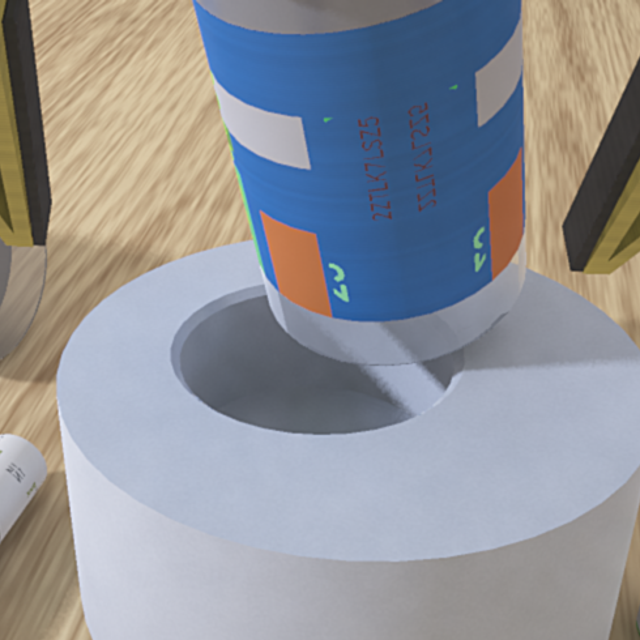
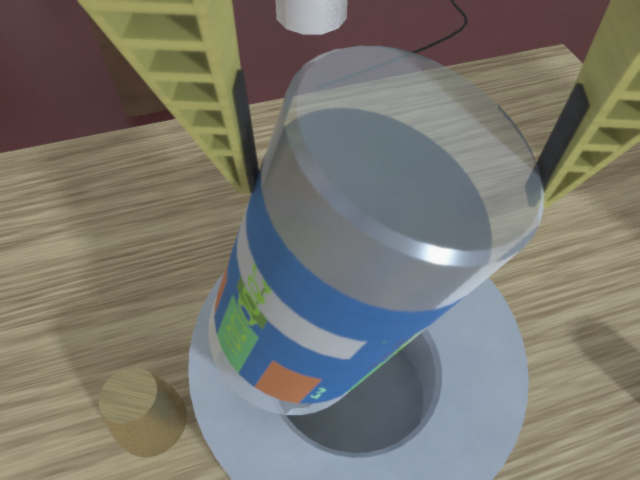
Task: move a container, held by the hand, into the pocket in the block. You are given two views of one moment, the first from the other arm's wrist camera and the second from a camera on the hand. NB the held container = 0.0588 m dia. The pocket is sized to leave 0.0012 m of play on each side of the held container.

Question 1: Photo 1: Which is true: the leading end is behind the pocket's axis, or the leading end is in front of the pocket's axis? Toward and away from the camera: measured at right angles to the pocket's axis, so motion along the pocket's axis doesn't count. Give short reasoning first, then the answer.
Photo 1: leading end at (393, 276), pocket at (314, 348)
Photo 2: leading end at (288, 335), pocket at (354, 365)
Let g be the gap along the axis, d the offset away from photo 1's camera, and s the offset to the right in photo 1
s ≈ 16.9 mm
In photo 1 it looks 17.4 mm out along the axis: 0.85 g + 0.53 d - 0.02 s = 17.4
In photo 2 it looks -25.4 mm across the axis (right is positive): -0.85 d - 0.53 s = -25.4
Solving: g = 8.8 mm, d = 19.3 mm
Final answer: Behind
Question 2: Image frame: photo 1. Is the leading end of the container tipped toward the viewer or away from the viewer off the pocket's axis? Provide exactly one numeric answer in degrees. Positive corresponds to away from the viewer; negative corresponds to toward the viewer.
16
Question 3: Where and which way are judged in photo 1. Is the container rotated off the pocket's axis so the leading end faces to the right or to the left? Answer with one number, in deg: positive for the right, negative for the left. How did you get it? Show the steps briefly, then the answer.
Leading end at (393, 276)
50 mm back along its center line: (369, 99)
If it were straight, that would be at (407, 64)
The difference has a component of 38.0 px to the left
At about 4.98 px/mm, that's 38.0 / 4.98 = 7.6 mm
Its tail end leans asin(7.6 / 50) = 9° that way, so its leading end points to the right
Final answer: 9
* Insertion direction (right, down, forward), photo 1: [0.05, 0.85, 0.53]
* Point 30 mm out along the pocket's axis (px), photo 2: (359, 329)
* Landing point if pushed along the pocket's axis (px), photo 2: (289, 345)
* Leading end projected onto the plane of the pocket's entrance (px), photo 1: (391, 309)
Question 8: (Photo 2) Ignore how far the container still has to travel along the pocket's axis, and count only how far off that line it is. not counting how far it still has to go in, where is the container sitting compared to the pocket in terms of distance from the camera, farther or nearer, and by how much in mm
farther, 8.2 mm
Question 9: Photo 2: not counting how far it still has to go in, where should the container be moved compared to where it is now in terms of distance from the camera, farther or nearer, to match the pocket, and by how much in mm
nearer, 8.2 mm
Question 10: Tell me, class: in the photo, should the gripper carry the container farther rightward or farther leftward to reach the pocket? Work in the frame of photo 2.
It should carry it farther rightward.
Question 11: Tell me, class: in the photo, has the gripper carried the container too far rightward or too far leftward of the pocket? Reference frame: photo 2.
It has carried it too far leftward.
